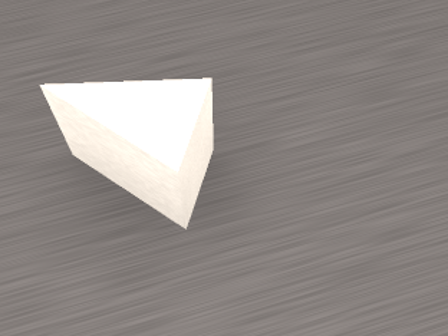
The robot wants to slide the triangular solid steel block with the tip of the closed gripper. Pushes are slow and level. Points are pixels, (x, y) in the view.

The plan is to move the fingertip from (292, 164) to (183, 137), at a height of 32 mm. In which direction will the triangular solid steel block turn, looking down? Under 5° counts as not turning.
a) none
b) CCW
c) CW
a
